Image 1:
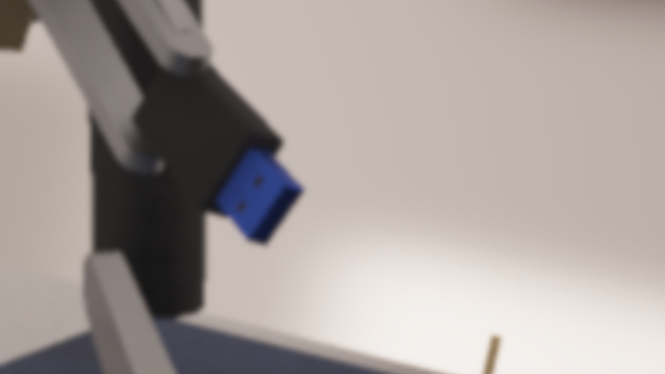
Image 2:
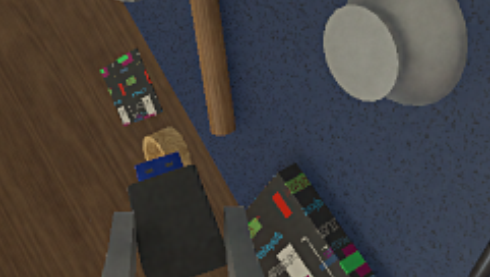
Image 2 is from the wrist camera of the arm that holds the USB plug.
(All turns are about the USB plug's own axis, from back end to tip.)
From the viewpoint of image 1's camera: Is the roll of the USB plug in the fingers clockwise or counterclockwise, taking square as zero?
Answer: Clockwise
